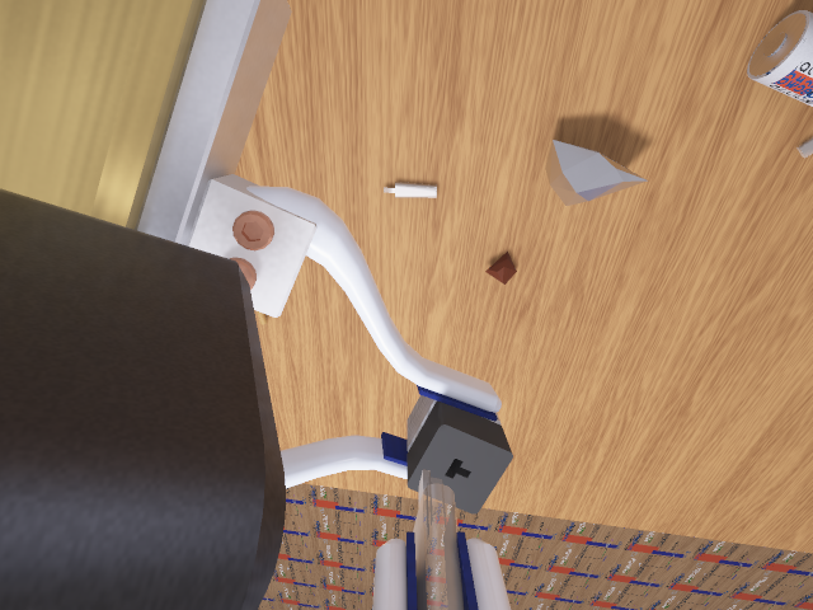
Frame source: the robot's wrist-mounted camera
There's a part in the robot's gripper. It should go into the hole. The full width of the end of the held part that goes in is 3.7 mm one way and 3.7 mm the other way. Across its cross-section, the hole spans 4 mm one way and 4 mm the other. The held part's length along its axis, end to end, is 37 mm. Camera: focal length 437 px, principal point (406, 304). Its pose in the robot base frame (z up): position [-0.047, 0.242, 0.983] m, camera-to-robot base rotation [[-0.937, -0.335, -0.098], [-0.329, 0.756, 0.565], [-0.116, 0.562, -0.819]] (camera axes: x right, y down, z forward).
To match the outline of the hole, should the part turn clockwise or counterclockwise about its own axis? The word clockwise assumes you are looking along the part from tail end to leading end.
Clockwise
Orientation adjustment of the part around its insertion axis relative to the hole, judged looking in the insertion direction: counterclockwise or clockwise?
clockwise
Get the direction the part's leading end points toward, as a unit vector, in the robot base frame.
[-0.02, 0.33, -0.94]
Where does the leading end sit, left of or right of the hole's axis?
Left
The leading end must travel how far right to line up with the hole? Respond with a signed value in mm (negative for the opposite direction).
5.2
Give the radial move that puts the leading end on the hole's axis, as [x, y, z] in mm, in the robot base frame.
[-6.5, 1.2, 0.4]
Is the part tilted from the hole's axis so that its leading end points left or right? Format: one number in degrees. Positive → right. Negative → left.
1
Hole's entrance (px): (459, 470)
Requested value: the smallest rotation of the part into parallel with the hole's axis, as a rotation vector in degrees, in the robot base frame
[0, -1, 0]
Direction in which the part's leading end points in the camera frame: [0.02, -0.27, 0.96]
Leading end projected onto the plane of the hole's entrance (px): (429, 454)
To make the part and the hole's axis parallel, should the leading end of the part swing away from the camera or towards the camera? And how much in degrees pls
1 deg towards
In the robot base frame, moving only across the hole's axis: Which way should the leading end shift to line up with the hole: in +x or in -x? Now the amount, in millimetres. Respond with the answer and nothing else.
6.5 mm -x
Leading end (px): (431, 479)
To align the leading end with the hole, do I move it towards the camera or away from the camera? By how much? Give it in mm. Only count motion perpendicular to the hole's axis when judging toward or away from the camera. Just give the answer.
4.2 mm away
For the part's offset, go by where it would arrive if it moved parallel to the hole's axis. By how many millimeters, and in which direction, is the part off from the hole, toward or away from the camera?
4.2 mm toward the camera
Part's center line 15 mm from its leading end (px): (435, 553)
